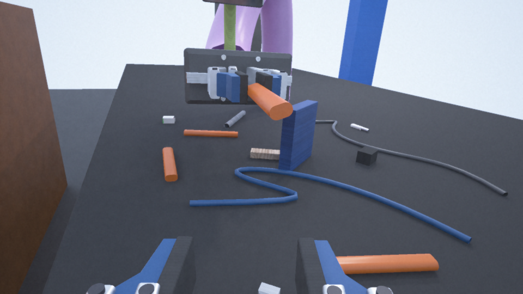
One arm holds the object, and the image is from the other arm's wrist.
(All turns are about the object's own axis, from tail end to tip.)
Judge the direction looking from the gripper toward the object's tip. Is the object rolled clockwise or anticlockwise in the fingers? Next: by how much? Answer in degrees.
20 deg clockwise

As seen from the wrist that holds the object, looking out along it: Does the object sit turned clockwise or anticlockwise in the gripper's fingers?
Clockwise

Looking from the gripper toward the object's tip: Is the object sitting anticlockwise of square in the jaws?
No
